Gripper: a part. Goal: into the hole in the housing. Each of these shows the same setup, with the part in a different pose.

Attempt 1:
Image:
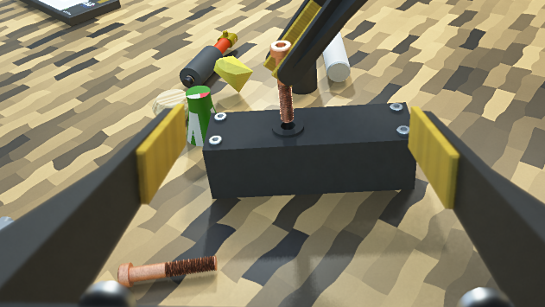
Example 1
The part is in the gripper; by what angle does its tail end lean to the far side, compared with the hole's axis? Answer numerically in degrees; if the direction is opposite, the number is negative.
0
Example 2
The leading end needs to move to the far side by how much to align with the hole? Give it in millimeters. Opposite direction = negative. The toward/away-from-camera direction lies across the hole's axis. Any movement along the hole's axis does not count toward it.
0.0
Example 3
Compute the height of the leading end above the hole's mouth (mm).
3.6

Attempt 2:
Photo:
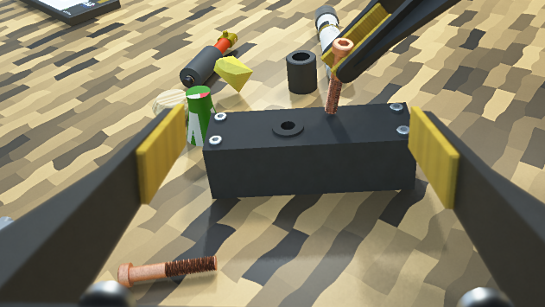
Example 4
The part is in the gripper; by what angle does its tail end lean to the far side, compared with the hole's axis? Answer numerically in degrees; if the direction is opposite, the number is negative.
-6
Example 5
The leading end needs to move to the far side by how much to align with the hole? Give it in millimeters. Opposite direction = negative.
-9.2
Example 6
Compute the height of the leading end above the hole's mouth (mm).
0.7

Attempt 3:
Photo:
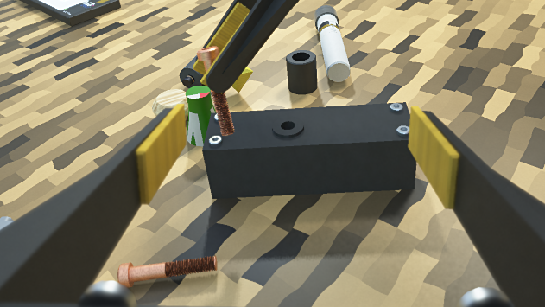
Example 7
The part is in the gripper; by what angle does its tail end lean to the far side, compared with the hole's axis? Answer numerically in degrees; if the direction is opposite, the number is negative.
18
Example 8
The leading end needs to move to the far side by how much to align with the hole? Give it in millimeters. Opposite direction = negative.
8.8
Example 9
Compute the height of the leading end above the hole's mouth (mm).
6.5

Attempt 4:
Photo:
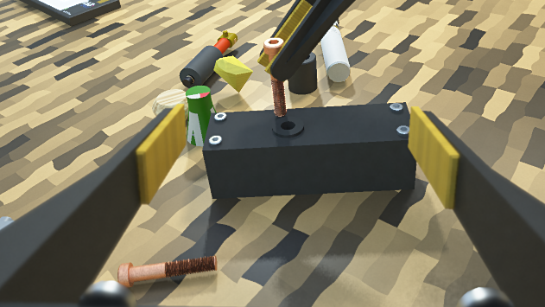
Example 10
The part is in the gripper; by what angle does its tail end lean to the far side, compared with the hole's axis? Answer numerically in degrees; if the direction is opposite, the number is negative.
0
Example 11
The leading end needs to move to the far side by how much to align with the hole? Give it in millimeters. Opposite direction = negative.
-10.2
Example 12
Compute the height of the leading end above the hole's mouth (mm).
0.1
